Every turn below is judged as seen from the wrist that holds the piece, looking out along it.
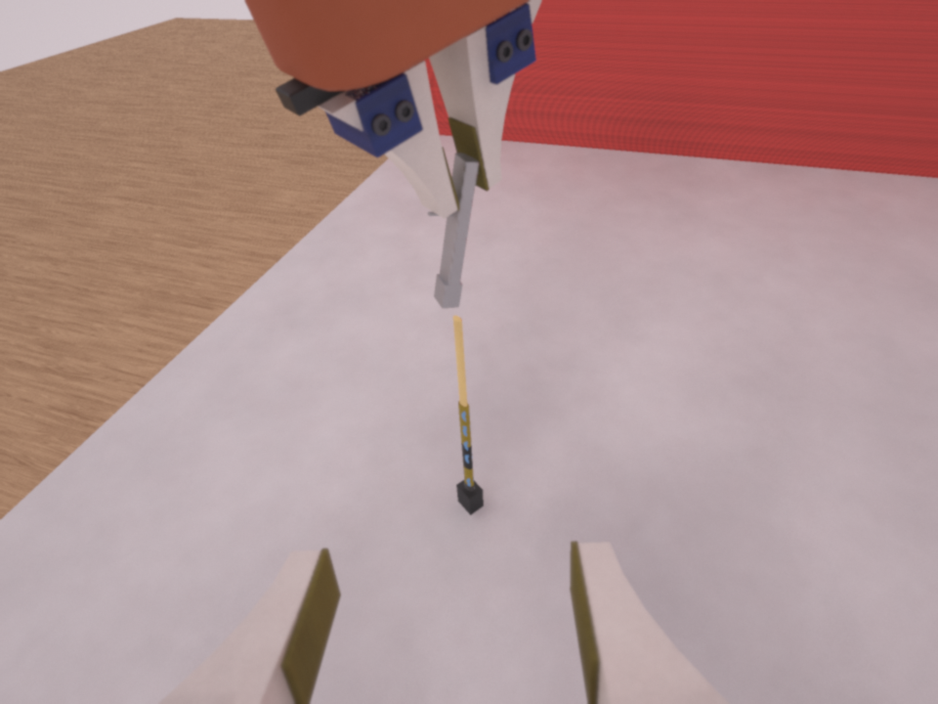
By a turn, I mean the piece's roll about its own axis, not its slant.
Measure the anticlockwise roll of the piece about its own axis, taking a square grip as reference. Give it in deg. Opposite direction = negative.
-15.2
